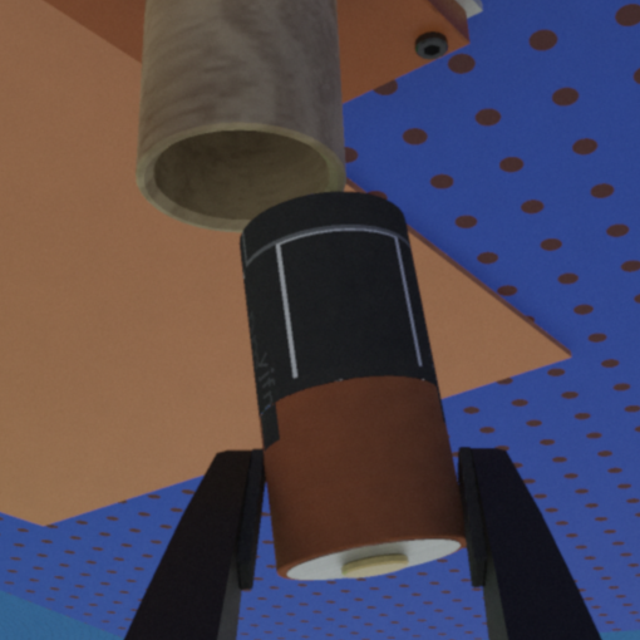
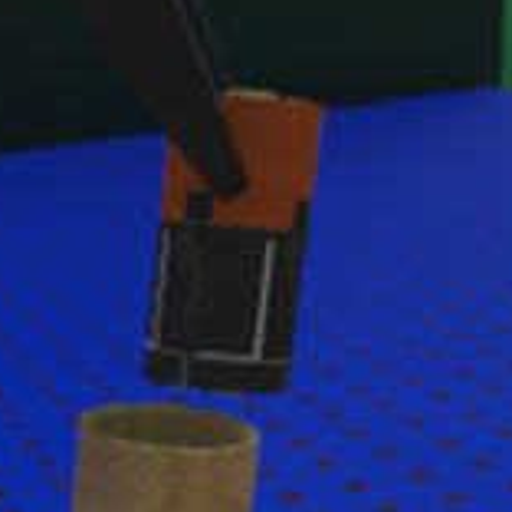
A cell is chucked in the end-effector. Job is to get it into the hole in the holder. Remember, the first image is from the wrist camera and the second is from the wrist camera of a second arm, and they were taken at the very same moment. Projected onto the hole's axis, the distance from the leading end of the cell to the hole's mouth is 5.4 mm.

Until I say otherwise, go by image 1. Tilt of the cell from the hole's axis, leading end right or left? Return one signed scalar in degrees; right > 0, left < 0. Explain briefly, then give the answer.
Leading end at [323, 232]
50 mm back along its center line: [374, 560]
If it were straight, that would be at [336, 564]
The difference has a component of 37.6 px right
At about 7.5 px/mm, that's 37.6 / 7.5 = 5.0 mm
Its back end leans asin(5.0 / 50) = 6° that way, so its leading end points left
Answer: -6

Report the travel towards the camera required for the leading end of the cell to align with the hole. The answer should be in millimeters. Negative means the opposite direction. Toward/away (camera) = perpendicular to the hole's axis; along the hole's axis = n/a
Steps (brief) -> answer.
Image 1: leading end at [323, 232], hole at [242, 184]
Image 2: leading end at [214, 384], hole at [168, 424]
Let g be the gap along the axis, d the offset away from image 1's camera, and s the offset to the right in image 1
s ≈ 12.1 mm
In image 1 it looks 7.3 mm out along the axis: 0.86 g + 0.52 d - 0.02 s = 7.3
In image 2 it looks 7.4 mm across the axis (right is positive): 0.99 d + 0.13 s = 7.4
Solving: g = 5.2 mm, d = 5.9 mm
Answer: 5.9

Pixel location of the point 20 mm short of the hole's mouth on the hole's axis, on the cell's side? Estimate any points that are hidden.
[242, 305]

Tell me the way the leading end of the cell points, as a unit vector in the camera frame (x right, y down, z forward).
[-0.16, -0.89, 0.42]

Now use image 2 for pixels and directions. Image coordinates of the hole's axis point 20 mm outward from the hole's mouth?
[179, 312]

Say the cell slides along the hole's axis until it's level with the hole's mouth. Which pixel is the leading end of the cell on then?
[211, 412]

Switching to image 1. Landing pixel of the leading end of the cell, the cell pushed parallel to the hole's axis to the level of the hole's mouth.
[321, 203]
